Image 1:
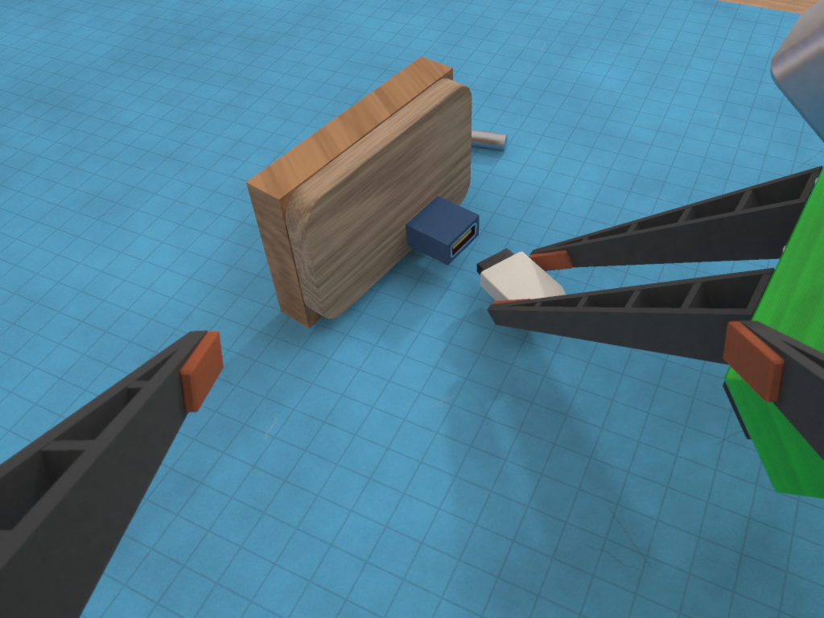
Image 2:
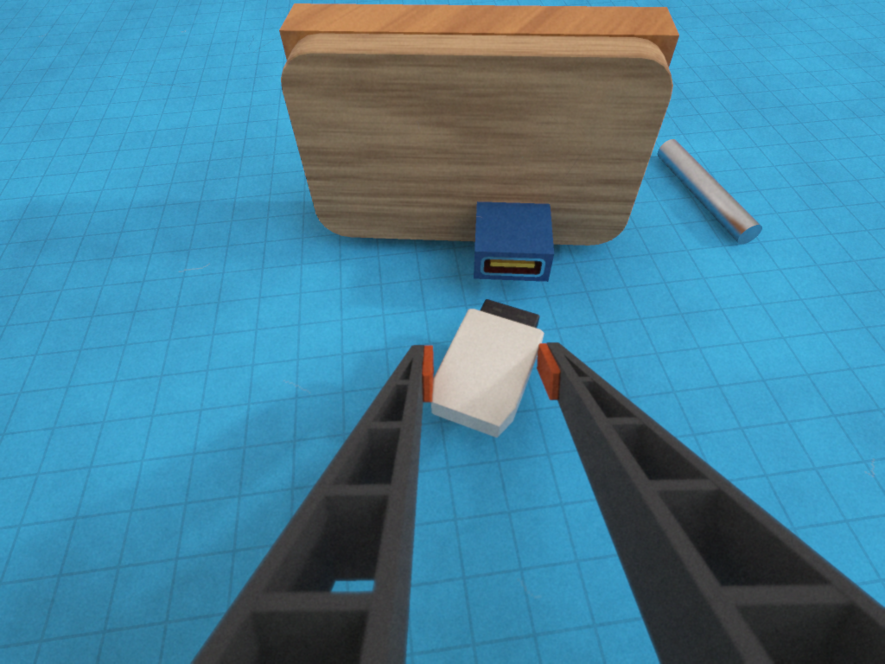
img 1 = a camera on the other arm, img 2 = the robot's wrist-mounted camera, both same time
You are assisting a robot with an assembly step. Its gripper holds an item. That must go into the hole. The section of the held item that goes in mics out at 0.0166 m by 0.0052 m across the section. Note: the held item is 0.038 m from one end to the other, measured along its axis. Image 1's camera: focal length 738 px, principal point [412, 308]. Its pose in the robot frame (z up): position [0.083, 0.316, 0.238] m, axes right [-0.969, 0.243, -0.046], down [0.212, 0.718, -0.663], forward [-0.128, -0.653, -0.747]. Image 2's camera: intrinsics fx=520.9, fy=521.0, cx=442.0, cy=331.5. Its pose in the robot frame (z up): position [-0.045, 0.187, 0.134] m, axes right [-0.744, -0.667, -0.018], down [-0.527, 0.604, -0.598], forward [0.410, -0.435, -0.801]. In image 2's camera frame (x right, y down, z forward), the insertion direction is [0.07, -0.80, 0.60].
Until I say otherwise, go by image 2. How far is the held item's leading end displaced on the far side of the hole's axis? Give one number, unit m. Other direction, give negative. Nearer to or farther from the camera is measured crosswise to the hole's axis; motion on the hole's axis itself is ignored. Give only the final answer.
0.003

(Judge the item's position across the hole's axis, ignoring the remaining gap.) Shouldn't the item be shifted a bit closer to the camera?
Yes

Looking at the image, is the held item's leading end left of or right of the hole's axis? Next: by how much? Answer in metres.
0.000 m

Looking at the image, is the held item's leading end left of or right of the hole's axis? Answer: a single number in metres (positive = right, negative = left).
0.000

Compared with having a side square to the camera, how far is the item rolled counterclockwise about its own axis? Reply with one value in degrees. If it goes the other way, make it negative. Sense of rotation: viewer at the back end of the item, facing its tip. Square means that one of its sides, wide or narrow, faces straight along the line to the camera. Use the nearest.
10
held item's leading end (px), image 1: [491, 259]
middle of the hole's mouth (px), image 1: [463, 240]
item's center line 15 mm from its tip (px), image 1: [513, 280]
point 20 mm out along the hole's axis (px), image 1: [502, 258]
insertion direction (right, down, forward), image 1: [-0.79, -0.44, 0.44]
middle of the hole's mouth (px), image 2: [512, 266]
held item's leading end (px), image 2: [511, 311]
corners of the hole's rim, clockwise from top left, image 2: [484, 258], [542, 260], [540, 274], [483, 272]
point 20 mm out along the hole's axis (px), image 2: [513, 318]
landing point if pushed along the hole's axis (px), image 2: [511, 274]
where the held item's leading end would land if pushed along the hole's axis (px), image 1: [463, 245]

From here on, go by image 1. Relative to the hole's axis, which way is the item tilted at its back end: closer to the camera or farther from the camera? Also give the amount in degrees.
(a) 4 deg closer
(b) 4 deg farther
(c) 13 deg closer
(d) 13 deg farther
c

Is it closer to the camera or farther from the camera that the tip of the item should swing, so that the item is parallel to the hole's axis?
closer
